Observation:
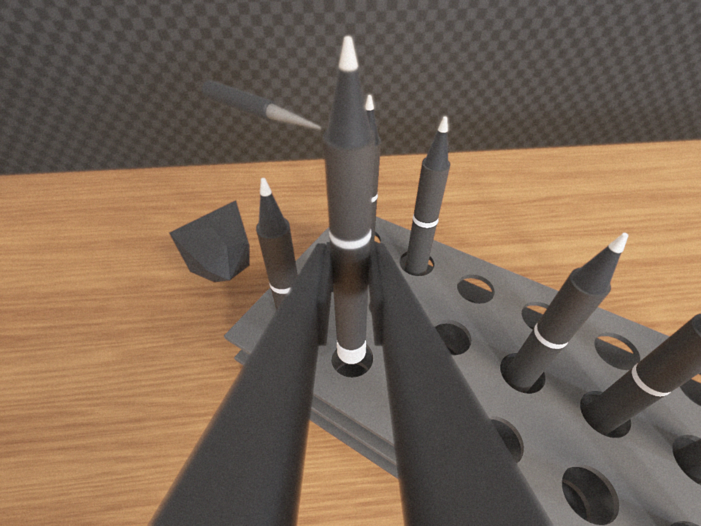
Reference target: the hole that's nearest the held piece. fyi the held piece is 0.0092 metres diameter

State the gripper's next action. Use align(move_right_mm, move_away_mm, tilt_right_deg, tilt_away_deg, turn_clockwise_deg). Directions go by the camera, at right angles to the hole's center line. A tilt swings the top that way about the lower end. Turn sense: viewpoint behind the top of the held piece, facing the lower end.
align(0.2, 1.4, 0, 0, 0)
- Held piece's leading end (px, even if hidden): (351, 352)
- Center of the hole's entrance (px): (352, 357)
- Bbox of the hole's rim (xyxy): [330, 338, 373, 377]
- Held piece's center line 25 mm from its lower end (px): (350, 308)
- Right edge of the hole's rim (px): (373, 357)
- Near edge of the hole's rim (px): (351, 377)
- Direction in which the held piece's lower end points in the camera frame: [0.01, 0.66, 0.75]
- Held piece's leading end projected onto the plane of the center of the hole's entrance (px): (351, 361)
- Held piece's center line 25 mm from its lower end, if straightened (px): (351, 308)
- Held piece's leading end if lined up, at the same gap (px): (352, 348)
